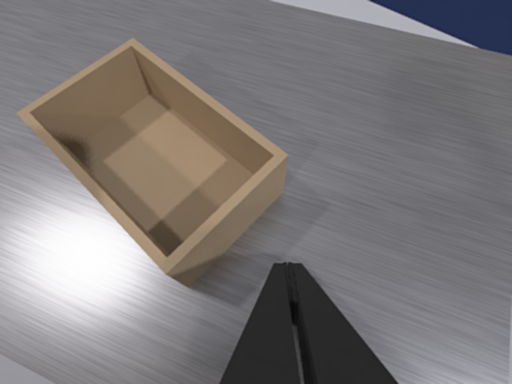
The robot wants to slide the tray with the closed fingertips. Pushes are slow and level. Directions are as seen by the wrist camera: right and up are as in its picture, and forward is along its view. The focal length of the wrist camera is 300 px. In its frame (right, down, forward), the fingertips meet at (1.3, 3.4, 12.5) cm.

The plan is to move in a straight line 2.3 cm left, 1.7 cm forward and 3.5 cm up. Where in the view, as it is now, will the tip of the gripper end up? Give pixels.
(234, 188)

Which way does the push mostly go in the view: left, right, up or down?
up

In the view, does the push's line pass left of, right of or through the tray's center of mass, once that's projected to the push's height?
Right of it

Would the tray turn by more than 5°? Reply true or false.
true
